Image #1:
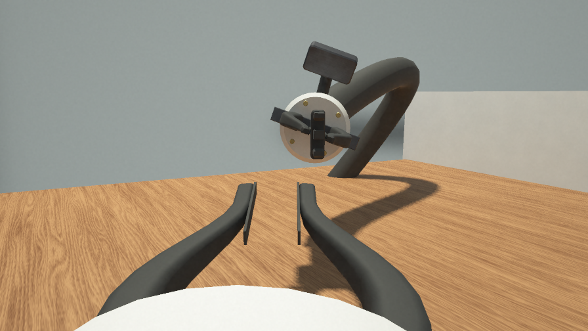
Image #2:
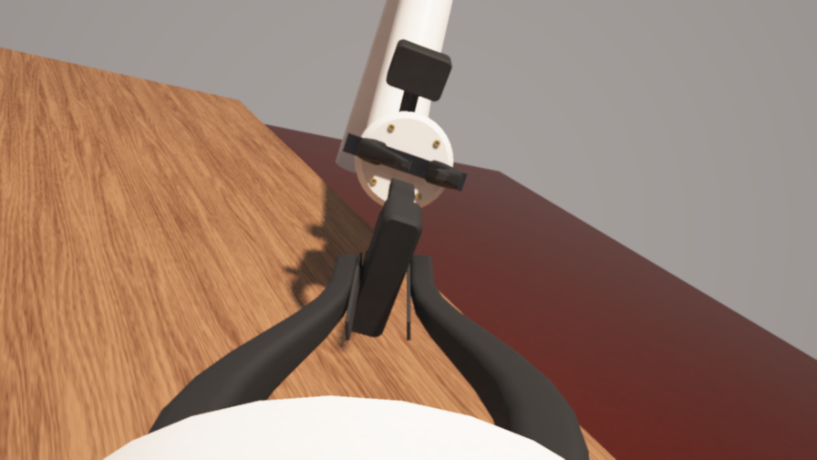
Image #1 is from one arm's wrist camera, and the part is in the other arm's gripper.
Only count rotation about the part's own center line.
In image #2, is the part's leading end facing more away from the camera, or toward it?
away
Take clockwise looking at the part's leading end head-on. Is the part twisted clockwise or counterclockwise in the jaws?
counterclockwise
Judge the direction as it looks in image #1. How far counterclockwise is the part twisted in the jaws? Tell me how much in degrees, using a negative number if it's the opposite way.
18.9
